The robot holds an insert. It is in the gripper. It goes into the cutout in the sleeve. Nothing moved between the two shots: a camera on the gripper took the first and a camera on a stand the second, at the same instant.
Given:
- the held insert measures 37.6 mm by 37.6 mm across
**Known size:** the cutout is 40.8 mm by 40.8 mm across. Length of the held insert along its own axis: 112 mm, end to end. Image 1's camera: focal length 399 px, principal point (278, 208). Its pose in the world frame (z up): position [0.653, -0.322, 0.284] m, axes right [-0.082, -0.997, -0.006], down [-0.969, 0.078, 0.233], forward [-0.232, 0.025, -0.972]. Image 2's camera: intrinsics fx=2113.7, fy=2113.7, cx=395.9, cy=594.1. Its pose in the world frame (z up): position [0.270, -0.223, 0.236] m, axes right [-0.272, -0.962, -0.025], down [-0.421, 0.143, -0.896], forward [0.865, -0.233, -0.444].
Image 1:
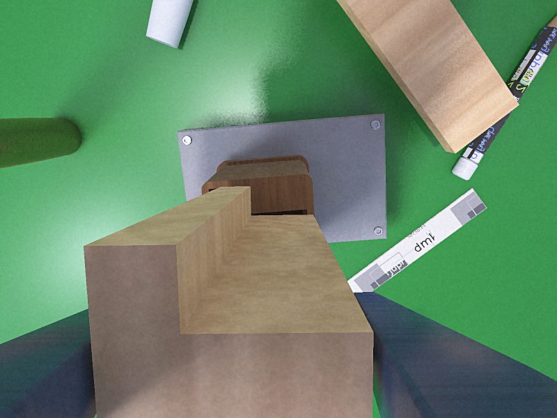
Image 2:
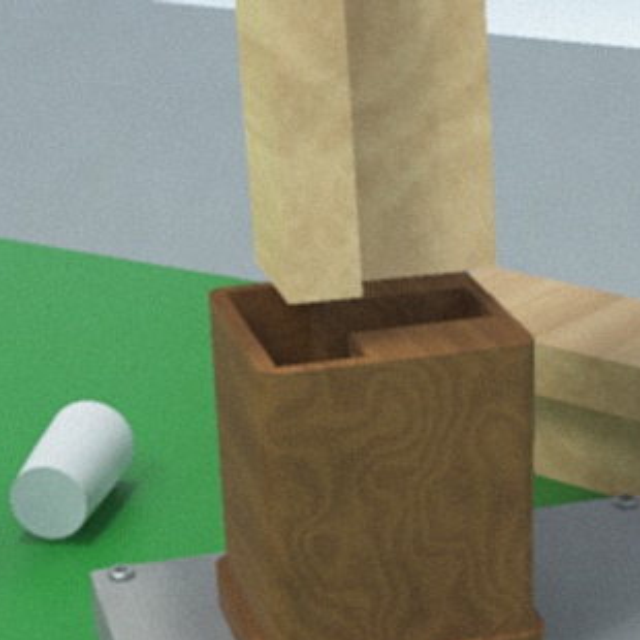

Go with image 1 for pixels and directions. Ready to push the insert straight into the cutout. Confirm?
No. Tilt the insert's rear end 6° farther from the camera, pivoting on its tip. Turn it 4° counterclockwise, as seen from its rear end. Shift the insert 3 mm left and 3 mm farther from the camera. Then slide it straight in.
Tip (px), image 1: (267, 231)
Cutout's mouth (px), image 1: (261, 231)
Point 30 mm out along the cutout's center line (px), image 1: (257, 255)
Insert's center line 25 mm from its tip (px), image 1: (264, 244)
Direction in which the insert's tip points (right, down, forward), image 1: [0.02, -0.12, 0.99]
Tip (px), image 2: (380, 271)
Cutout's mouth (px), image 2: (365, 314)
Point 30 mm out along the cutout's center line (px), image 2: (359, 140)
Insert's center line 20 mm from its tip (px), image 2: (373, 152)
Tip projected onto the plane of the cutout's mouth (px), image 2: (381, 309)
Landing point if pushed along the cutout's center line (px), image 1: (268, 226)
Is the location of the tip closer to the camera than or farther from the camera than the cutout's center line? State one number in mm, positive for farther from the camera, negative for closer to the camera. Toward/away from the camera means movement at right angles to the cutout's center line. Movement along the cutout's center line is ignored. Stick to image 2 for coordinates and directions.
3
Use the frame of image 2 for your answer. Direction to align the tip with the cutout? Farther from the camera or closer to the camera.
Closer
